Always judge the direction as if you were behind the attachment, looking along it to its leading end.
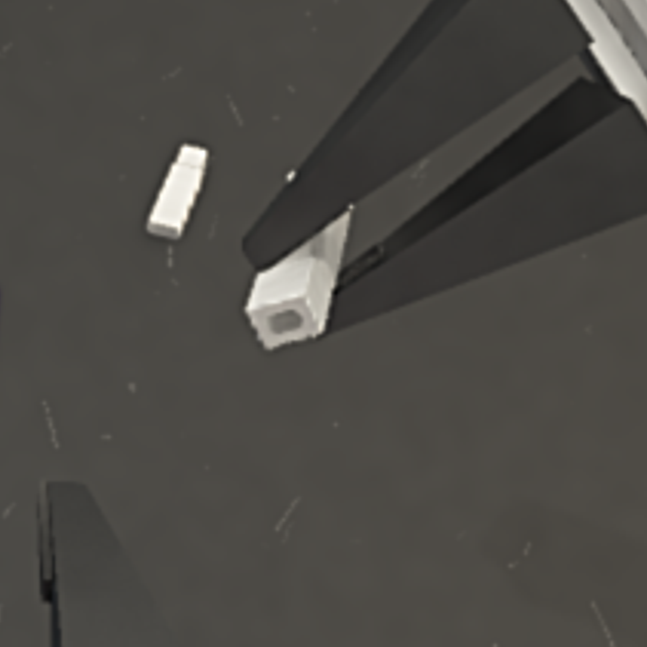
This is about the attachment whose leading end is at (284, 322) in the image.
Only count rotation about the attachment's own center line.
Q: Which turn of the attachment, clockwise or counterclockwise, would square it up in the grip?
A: Clockwise
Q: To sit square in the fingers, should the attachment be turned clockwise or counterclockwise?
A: Clockwise
